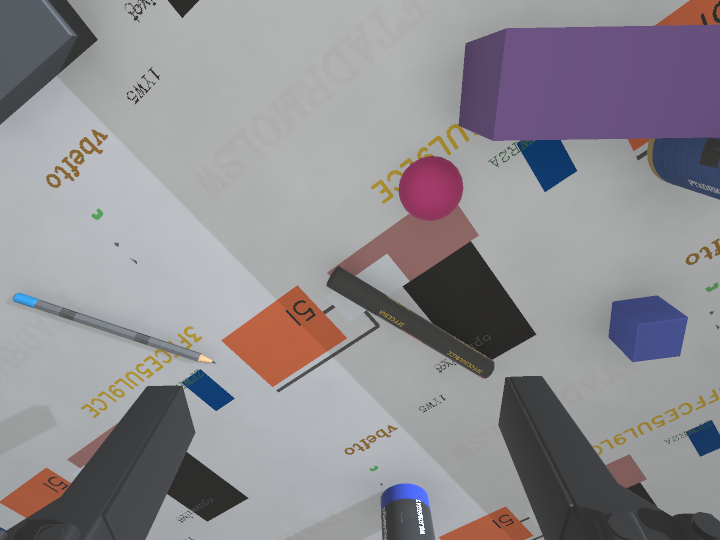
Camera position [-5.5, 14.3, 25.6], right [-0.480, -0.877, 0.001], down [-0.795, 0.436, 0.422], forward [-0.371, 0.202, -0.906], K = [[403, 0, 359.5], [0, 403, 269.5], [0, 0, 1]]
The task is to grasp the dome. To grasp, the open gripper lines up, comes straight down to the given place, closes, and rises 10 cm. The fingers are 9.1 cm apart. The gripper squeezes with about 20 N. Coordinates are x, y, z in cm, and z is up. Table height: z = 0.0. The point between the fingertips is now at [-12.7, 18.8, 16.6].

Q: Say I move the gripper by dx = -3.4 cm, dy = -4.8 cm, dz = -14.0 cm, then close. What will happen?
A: The fingers miss it, and close on air.

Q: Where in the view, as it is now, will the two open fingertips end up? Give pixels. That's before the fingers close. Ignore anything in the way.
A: [373, 249] and [522, 245]

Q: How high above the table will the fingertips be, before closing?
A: 2.6 cm
